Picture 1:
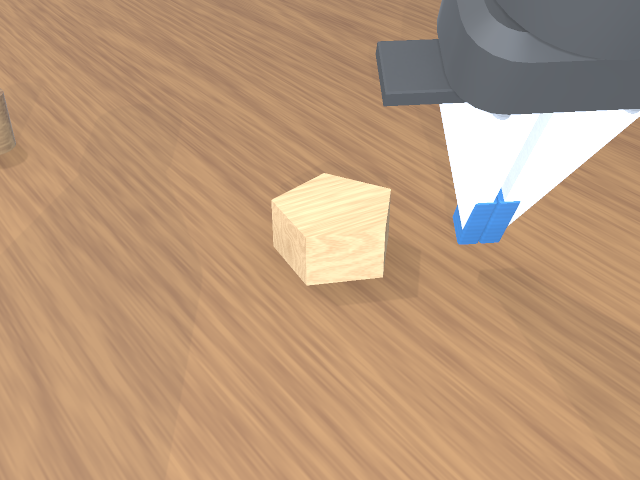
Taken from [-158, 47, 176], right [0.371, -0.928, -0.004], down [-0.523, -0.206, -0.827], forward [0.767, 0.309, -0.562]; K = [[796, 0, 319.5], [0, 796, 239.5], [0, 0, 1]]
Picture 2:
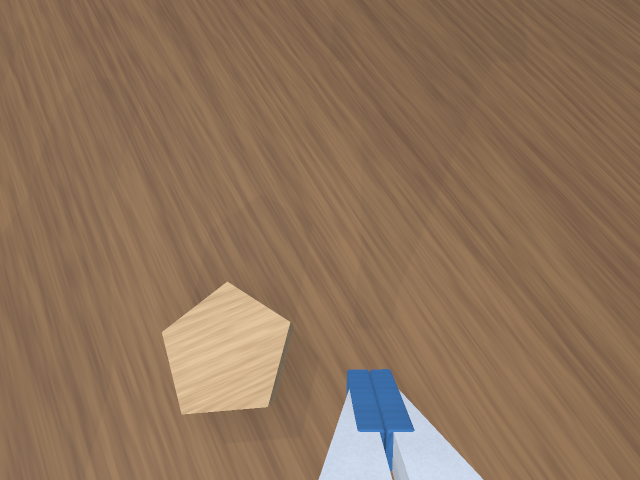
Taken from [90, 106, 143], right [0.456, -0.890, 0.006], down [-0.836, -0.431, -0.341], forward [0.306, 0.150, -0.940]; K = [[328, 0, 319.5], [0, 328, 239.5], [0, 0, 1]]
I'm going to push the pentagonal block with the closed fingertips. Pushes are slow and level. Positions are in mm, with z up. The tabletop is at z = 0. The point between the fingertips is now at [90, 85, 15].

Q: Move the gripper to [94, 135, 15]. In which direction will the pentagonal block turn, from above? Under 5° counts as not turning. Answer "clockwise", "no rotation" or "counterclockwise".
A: counterclockwise

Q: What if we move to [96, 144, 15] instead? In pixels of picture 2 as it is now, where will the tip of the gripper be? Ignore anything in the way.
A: [237, 297]

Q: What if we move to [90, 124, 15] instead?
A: [276, 334]

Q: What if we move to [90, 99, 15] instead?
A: [335, 366]
